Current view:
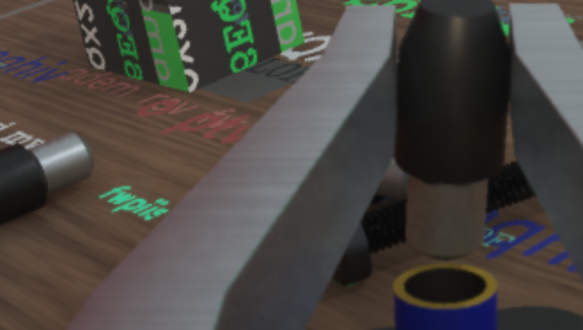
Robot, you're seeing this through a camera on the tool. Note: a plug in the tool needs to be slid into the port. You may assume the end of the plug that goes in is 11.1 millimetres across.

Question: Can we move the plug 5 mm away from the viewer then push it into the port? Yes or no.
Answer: No. That move goes the wrong way. Swing the plug's rear end 4° to the left and 6° away from the viewer, pivoting on its tip. Shift the plug 5 mm toward the viewer. Then slide it straight in.
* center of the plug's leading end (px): [444, 246]
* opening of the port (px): [445, 285]
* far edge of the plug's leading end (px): [444, 232]
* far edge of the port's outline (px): [444, 267]
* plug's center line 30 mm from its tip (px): [454, 52]
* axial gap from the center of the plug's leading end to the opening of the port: 4 mm
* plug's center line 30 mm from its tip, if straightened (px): [441, 43]
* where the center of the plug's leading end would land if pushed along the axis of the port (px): [444, 269]
